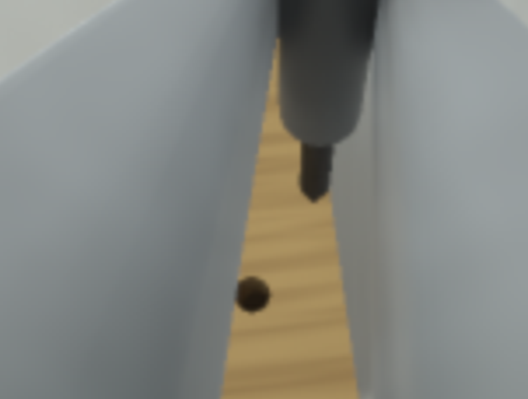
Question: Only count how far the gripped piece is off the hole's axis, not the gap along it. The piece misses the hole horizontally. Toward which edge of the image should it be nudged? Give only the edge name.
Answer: left

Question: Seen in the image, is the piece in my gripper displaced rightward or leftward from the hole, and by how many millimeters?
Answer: Rightward, 10.6 mm

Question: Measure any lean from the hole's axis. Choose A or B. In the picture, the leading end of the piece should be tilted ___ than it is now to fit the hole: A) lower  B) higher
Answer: B

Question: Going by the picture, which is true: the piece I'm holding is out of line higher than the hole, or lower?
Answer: higher

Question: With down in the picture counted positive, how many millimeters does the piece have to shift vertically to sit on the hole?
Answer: 15.8 mm
